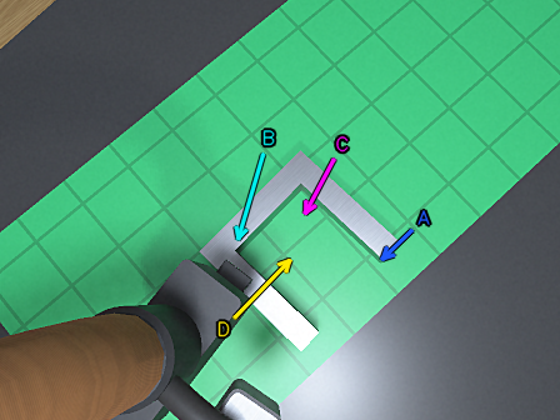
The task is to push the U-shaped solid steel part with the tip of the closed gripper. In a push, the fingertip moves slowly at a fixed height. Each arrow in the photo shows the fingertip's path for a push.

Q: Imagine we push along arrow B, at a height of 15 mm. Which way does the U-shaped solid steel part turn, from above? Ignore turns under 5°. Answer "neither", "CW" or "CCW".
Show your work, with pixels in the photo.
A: The push goes from (263, 154) to (238, 238).
In the photo, it goes mostly down.
The center of mass is at (290, 239).
The push's line passes left of the center of mass.
Pushing down, left of the center of mass, turns it counterclockwise.
Answer: CCW
